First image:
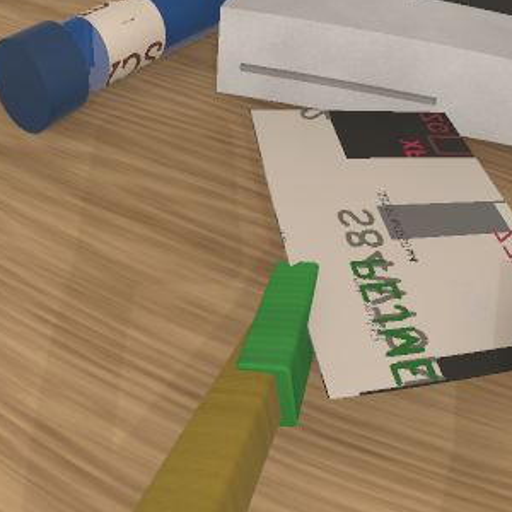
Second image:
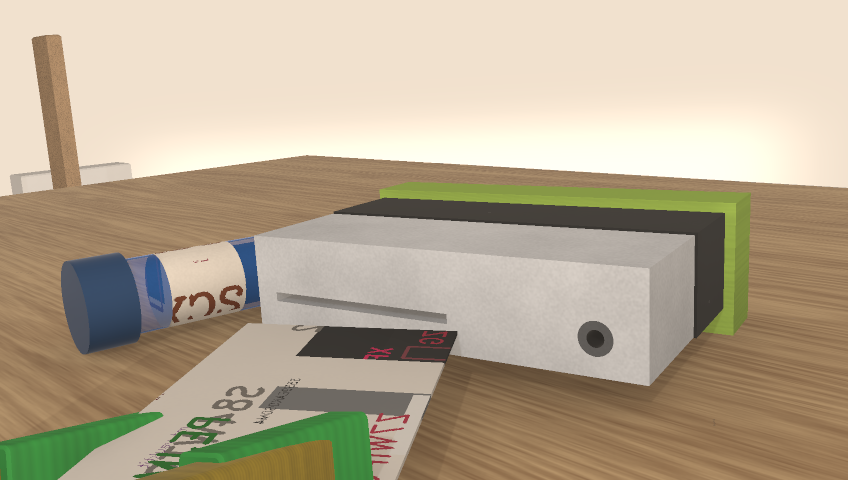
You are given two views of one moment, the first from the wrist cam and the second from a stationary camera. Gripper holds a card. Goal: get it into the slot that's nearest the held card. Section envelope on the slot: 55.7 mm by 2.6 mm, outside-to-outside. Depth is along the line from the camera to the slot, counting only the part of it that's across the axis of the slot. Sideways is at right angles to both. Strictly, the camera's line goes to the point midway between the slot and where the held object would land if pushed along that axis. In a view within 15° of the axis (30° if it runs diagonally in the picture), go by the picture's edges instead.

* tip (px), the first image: (351, 111)
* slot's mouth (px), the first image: (337, 83)
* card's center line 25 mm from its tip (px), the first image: (378, 167)
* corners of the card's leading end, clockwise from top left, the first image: (255, 109), (440, 112), (439, 114), (255, 112)
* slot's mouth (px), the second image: (356, 307)
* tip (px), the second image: (350, 328)
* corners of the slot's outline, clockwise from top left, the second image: (276, 292), (446, 314), (447, 324), (277, 300)
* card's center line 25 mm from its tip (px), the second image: (321, 364)
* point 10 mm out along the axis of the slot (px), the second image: (332, 317)
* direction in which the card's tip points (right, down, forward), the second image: [0.17, -0.21, 0.96]
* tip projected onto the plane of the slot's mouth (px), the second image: (374, 317)
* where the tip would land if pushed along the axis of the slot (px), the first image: (356, 93)
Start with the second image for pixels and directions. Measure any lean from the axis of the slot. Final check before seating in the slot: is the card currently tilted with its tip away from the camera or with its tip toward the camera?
It is tilted with its tip 20° away from the camera.
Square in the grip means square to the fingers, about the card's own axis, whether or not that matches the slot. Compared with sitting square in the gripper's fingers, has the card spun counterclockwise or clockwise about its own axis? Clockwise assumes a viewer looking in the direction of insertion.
clockwise
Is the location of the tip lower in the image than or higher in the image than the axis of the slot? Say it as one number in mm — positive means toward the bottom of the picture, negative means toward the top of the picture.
4.4
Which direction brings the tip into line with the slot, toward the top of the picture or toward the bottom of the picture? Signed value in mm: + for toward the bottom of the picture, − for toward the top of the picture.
-4.4
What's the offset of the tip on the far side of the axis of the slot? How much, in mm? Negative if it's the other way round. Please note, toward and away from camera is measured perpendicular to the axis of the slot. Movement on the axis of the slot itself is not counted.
-4.4
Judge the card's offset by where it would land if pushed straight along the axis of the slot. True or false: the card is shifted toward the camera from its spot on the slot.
True
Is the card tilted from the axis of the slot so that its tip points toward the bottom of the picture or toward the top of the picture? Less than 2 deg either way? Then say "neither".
up
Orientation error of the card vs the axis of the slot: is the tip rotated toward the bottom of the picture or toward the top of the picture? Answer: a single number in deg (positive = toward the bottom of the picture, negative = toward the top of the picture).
-10
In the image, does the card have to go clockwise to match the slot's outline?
No.
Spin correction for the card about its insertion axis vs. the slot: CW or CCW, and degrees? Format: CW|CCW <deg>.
CCW 2
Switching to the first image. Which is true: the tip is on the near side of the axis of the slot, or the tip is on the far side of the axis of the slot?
far side
